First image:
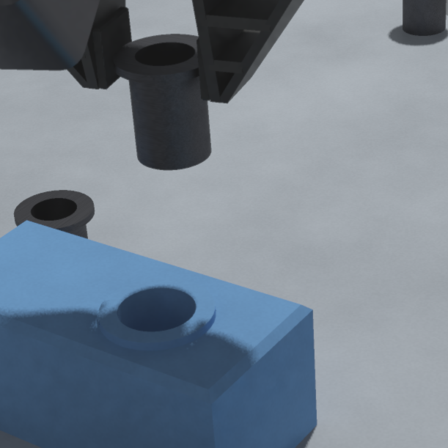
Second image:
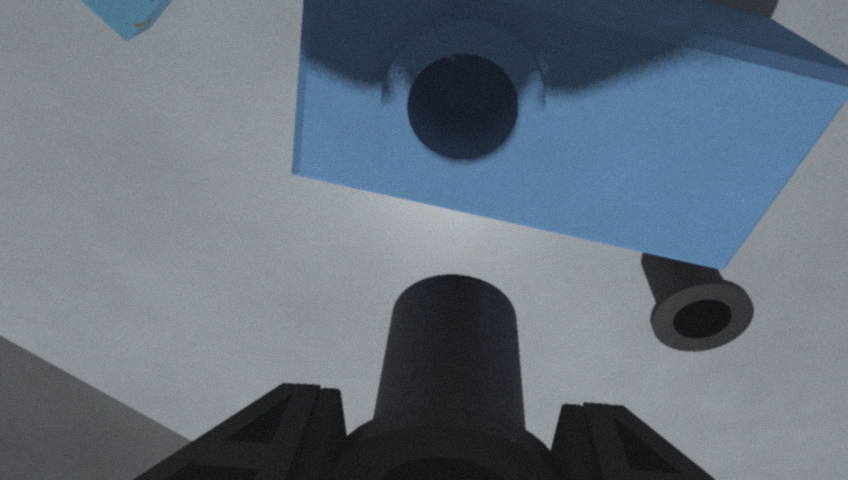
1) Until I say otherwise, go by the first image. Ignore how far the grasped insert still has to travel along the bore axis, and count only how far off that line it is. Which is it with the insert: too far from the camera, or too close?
Too far from the camera, 15.5 mm.

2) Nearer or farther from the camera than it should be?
farther

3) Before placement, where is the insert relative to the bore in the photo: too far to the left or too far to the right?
It's too far to the right.

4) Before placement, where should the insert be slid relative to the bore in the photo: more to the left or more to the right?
It should be slid more to the left.

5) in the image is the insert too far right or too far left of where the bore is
too far right
